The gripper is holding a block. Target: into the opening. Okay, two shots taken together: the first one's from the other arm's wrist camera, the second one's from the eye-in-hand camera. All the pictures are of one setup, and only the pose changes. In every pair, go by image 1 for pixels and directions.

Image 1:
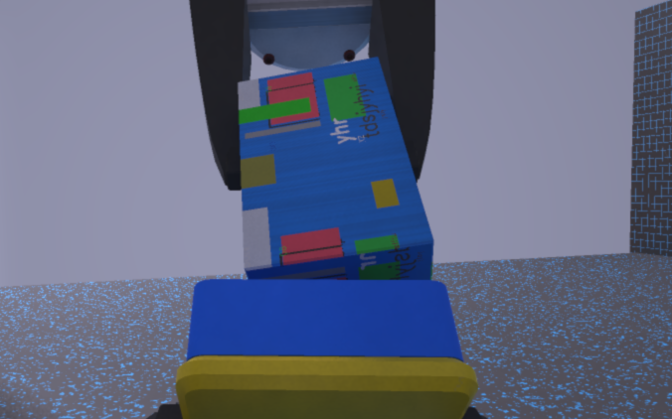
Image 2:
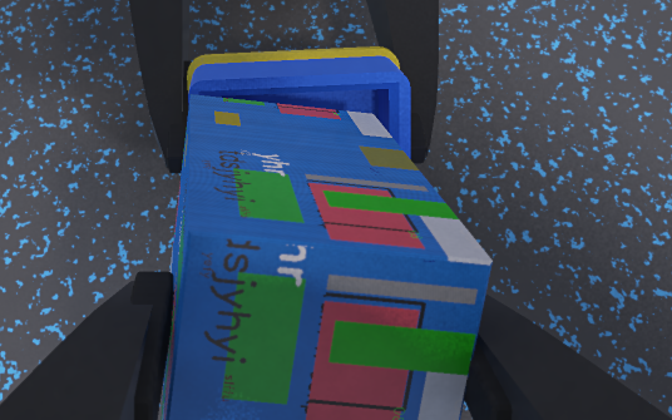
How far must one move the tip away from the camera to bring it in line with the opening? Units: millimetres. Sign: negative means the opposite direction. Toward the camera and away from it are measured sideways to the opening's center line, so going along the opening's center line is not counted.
1.0
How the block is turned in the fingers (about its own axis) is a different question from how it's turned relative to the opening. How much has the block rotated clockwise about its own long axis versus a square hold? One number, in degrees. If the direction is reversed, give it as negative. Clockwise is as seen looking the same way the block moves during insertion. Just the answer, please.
7.1
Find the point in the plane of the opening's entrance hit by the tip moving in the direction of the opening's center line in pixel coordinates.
(348, 342)

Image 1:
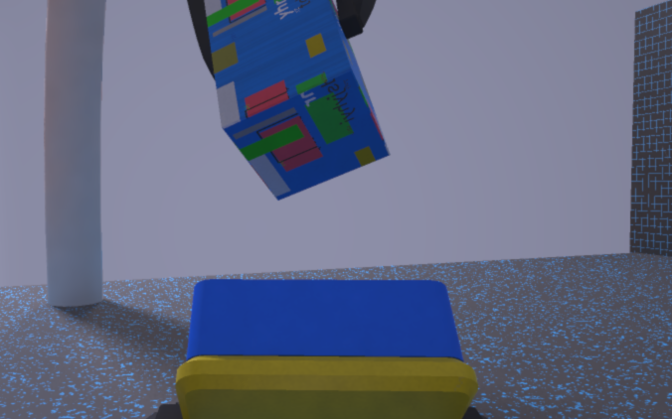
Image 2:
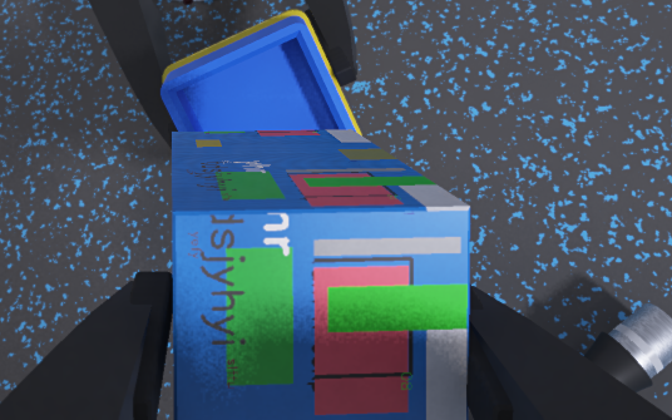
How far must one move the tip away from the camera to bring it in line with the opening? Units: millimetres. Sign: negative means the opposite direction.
-0.7
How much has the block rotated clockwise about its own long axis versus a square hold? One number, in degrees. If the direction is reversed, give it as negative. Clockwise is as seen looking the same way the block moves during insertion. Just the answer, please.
-0.3
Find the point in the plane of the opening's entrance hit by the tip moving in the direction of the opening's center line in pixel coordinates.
(323, 347)

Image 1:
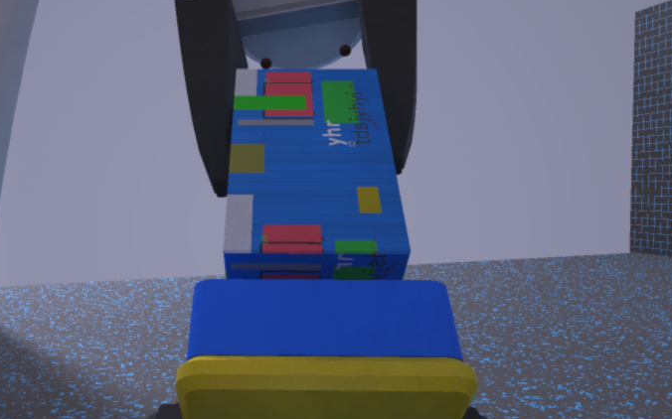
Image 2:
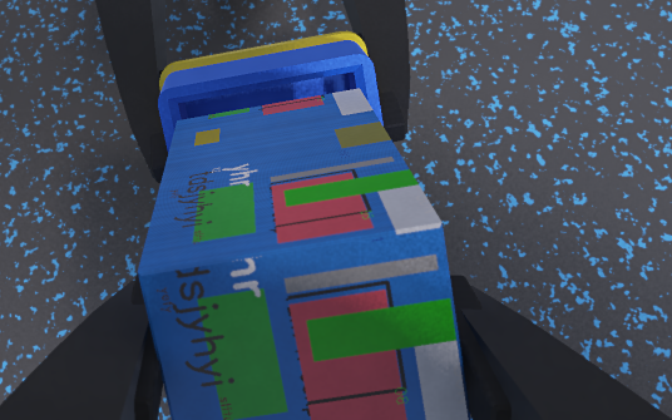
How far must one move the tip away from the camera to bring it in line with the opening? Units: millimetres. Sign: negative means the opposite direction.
0.5
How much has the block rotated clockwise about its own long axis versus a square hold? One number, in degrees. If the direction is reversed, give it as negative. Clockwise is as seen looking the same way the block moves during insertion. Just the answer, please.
-10.7
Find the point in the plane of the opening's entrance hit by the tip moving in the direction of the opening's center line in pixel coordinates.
(313, 345)

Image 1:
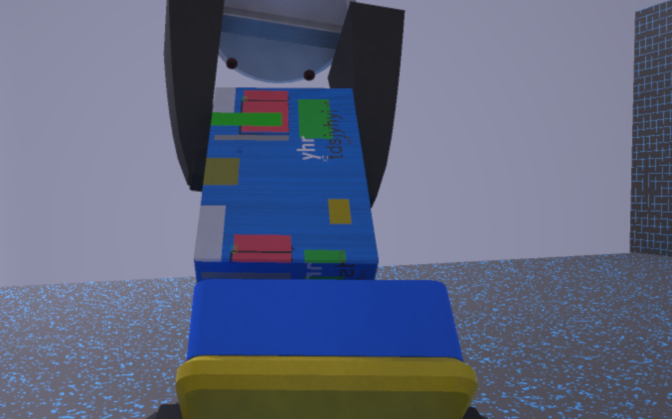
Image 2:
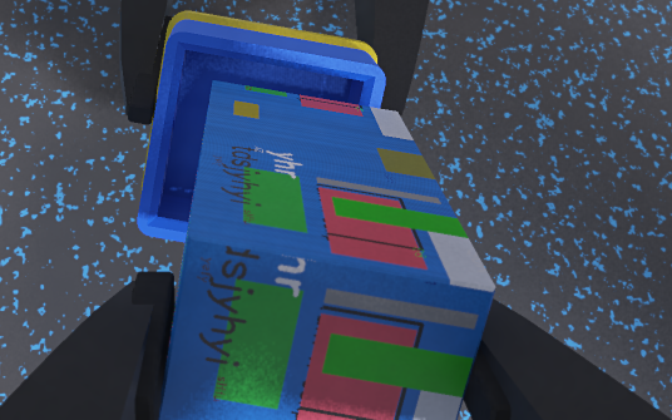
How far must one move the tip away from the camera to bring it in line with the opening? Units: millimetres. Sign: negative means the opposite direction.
-1.5
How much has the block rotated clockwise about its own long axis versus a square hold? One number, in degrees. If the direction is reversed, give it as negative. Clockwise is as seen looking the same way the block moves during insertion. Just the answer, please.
9.7
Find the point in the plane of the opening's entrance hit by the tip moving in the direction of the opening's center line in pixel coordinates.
(284, 349)

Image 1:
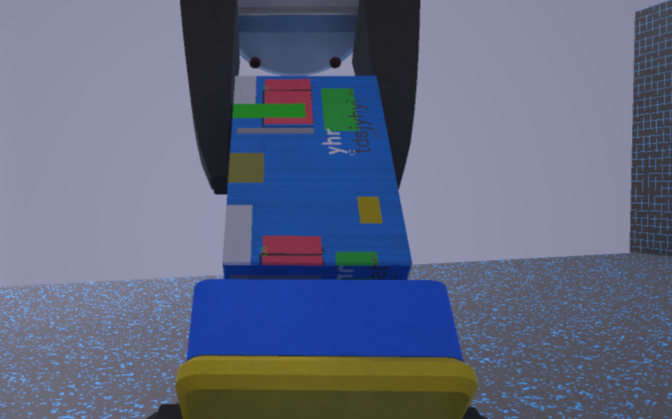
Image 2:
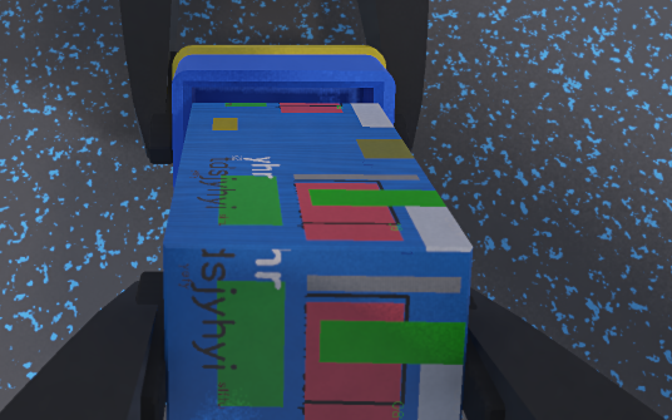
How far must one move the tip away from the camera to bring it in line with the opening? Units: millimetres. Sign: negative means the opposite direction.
0.0
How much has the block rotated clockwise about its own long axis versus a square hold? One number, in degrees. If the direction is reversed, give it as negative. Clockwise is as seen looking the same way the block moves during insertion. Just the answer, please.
0.0
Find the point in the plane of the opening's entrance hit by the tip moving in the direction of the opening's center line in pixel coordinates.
(313, 346)

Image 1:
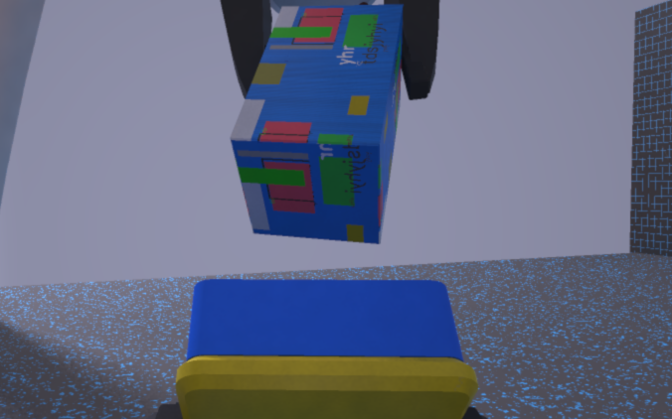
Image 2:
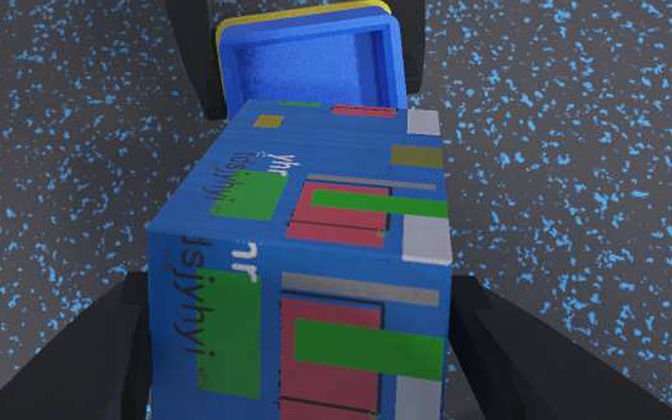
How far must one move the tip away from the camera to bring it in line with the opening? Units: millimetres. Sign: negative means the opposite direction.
-3.2
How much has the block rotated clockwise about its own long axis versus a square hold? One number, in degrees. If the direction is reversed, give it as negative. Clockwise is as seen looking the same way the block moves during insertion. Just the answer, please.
0.0
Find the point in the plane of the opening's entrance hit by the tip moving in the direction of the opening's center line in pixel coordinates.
(317, 352)
